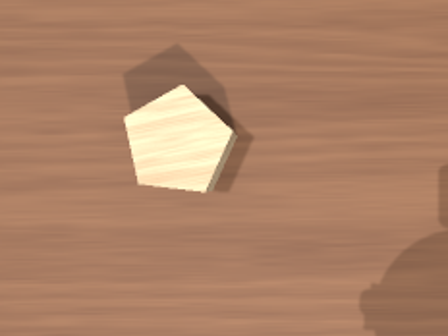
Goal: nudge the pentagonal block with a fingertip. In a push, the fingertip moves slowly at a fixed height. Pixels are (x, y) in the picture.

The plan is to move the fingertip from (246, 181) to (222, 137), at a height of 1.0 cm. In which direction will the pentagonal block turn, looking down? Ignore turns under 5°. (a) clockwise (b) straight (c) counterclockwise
c
